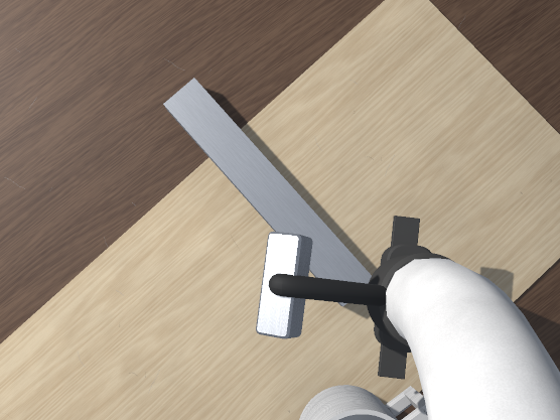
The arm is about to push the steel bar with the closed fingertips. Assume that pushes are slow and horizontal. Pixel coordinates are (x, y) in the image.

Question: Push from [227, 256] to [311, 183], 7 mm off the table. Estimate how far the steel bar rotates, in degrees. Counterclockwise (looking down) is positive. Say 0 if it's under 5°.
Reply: 28
